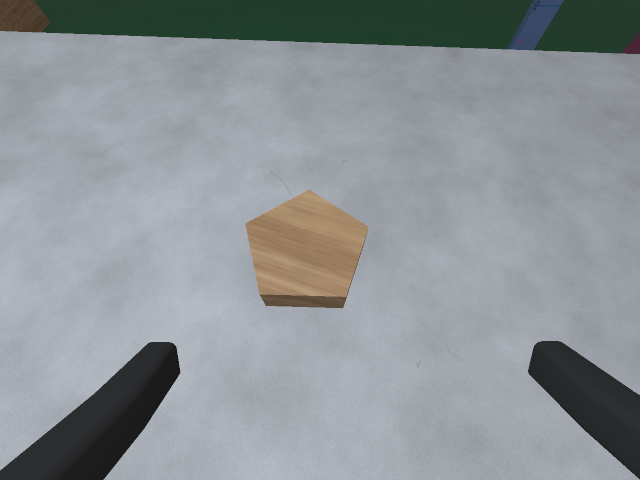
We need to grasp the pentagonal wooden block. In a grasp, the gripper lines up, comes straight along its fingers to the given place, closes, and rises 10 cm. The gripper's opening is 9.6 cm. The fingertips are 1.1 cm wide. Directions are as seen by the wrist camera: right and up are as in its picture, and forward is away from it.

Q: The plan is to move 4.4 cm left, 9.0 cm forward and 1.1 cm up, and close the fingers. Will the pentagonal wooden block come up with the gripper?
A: No
